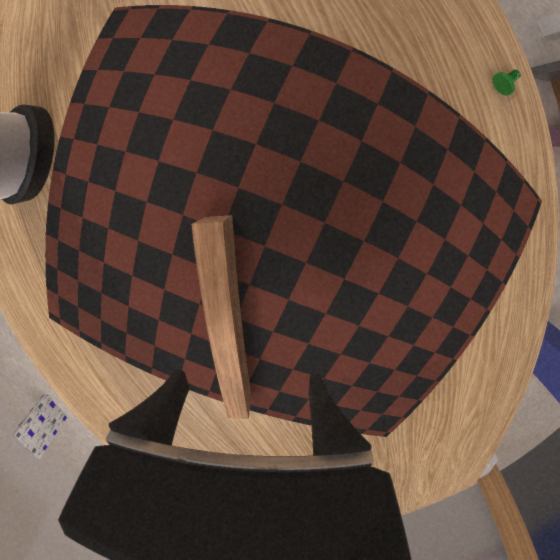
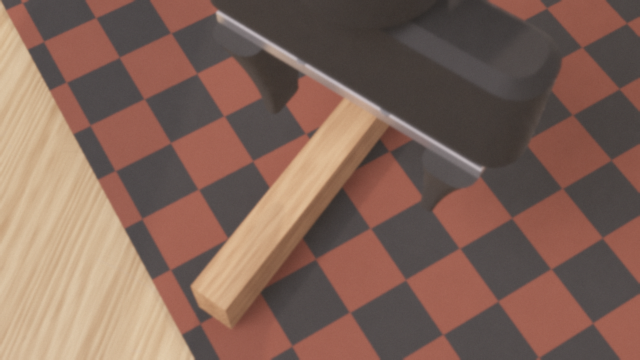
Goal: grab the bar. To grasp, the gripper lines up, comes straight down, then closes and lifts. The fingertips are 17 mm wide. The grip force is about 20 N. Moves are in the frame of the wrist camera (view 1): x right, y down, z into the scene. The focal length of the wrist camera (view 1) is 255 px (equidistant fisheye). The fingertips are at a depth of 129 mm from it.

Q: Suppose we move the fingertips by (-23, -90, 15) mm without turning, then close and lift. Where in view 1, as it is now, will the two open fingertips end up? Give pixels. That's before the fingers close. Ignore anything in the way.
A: (159, 225) and (267, 220)

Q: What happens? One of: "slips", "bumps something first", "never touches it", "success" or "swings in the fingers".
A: success

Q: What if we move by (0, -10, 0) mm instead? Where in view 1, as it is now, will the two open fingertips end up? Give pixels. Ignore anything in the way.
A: (185, 363) and (309, 367)
